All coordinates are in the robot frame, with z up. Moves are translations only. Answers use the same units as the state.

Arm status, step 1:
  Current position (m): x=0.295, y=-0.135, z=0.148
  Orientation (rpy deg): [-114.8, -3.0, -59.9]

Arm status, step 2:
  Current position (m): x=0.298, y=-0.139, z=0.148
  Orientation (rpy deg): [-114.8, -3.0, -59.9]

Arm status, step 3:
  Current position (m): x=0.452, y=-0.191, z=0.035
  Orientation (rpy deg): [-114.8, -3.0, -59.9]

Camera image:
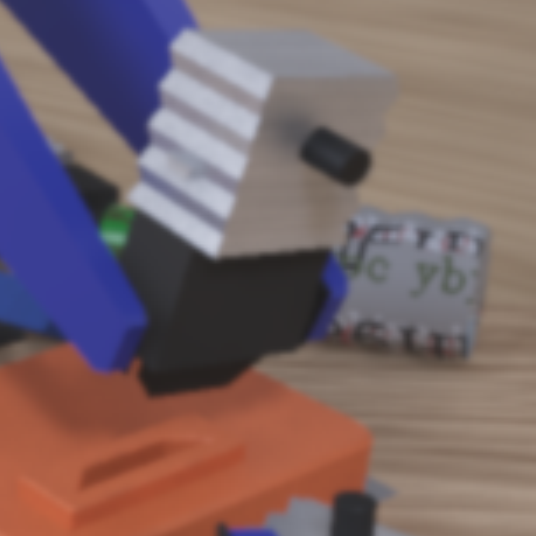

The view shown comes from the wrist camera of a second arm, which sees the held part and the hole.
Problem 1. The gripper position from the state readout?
x=0.452, y=-0.191, z=0.035
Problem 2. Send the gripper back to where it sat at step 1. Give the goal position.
x=0.295, y=-0.135, z=0.148
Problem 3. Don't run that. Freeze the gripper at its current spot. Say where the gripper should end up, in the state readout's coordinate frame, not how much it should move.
x=0.452, y=-0.191, z=0.035
